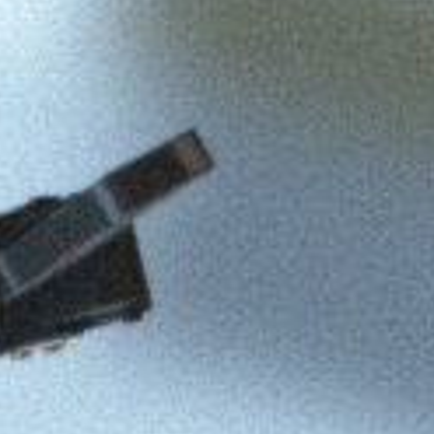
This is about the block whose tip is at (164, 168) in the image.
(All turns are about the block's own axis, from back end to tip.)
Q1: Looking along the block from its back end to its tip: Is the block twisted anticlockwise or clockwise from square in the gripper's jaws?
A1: Clockwise
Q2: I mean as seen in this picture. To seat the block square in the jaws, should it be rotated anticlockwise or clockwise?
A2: Clockwise
